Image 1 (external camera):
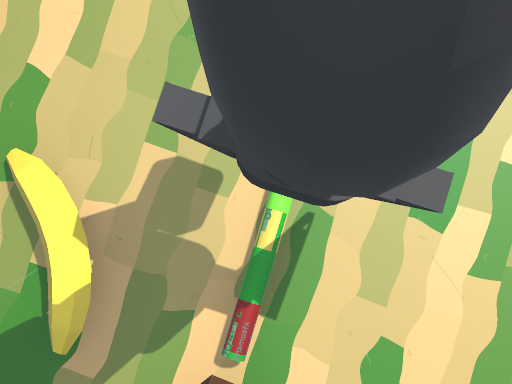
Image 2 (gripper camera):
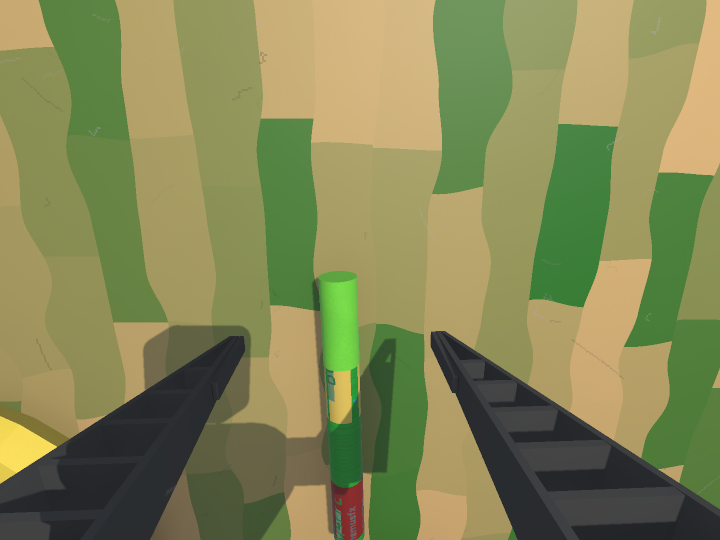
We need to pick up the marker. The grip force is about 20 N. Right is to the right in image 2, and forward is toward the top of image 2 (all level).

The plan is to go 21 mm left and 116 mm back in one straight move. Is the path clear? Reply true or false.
true
